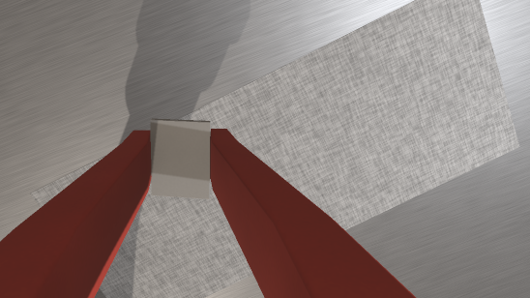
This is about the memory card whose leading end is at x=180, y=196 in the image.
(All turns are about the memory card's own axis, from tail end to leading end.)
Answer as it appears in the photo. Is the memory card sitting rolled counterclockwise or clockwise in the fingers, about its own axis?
clockwise
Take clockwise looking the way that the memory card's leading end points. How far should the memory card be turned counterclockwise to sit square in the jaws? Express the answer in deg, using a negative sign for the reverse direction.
10.2
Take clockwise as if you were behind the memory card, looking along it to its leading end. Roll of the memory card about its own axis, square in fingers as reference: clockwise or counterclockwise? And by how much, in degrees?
10.2° clockwise
